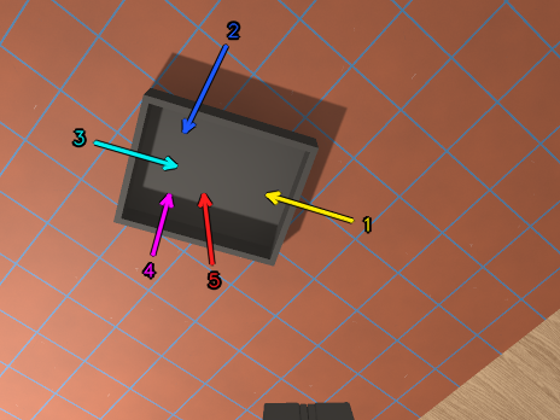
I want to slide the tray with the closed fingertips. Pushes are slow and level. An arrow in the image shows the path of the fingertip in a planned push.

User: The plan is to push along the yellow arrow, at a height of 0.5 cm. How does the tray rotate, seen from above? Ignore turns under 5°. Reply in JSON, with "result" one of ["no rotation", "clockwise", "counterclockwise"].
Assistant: {"result": "no rotation"}
